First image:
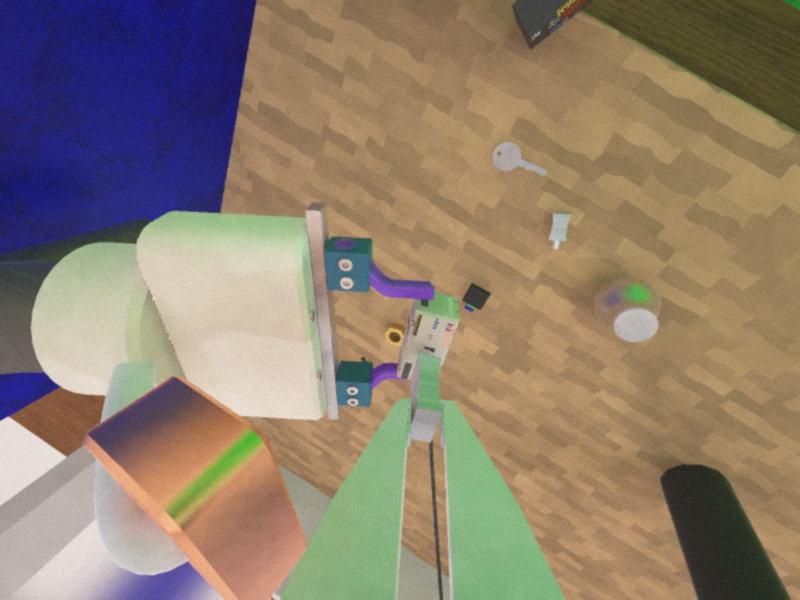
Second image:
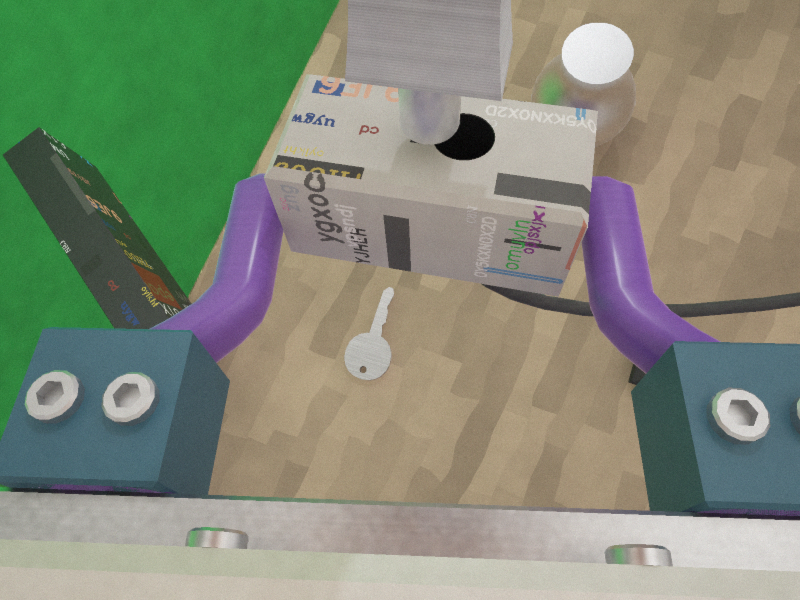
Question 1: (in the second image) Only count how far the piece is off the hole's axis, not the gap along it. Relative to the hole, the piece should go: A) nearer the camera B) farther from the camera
B
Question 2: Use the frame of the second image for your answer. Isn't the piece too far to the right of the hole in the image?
No
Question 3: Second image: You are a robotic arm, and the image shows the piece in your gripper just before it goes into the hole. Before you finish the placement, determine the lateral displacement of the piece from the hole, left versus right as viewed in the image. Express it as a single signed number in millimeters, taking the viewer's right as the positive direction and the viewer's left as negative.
-4.2 mm
